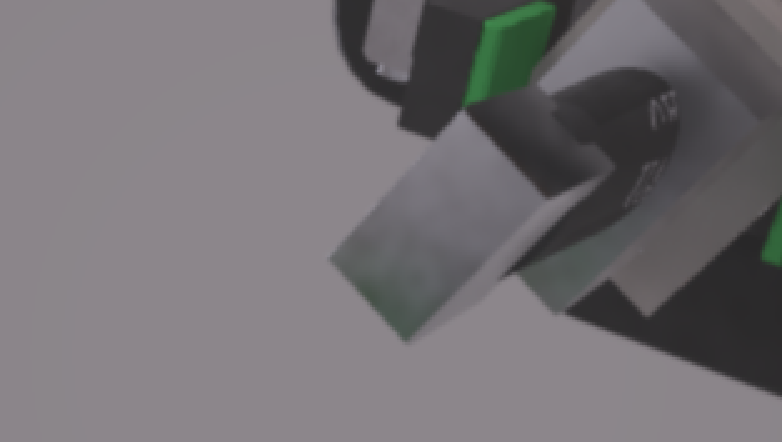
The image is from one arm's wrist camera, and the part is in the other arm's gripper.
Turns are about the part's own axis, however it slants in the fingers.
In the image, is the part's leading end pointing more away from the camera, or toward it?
Toward

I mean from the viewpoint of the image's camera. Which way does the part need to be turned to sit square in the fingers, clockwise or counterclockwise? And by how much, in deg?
Counterclockwise, 27°
